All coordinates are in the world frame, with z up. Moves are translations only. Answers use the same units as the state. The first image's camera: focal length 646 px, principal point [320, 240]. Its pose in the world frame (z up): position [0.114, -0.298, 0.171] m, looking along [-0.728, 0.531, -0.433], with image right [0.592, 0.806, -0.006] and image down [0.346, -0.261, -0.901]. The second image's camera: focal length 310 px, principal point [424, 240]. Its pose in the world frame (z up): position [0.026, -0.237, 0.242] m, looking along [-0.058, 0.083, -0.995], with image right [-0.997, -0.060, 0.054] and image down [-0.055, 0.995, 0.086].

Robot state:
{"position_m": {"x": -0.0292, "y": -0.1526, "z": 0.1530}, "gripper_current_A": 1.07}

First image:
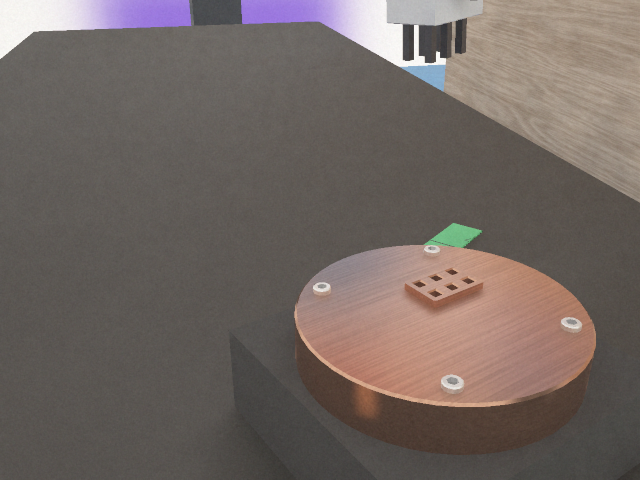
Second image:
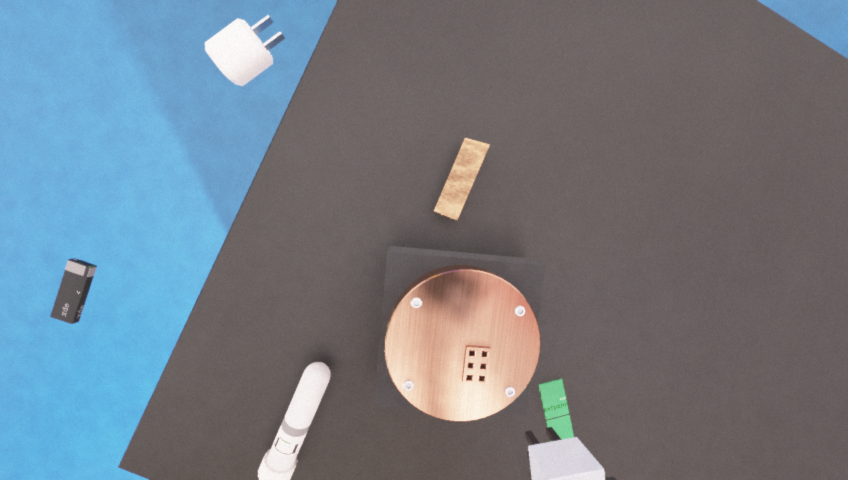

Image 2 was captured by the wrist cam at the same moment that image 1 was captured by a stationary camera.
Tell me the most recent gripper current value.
1.07 A
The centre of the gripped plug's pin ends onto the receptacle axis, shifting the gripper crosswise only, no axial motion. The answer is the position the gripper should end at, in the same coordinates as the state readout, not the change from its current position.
{"x": -0.0236, "y": -0.1456, "z": 0.1530}
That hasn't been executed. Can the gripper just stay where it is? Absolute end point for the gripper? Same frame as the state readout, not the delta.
{"x": -0.0292, "y": -0.1526, "z": 0.1530}
